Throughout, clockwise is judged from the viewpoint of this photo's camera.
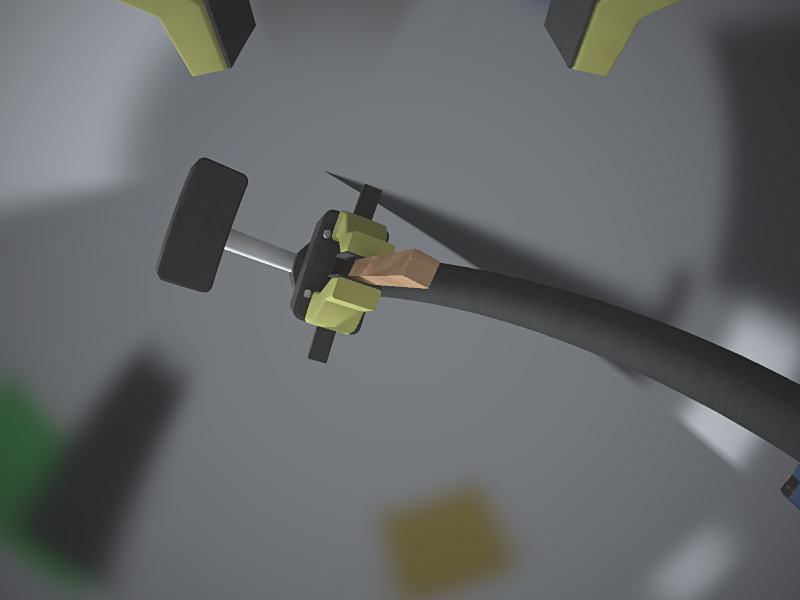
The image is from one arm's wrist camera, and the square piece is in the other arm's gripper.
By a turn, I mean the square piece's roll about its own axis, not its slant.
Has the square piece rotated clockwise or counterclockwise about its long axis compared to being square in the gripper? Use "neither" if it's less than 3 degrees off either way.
Clockwise
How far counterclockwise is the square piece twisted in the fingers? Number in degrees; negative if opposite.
-7
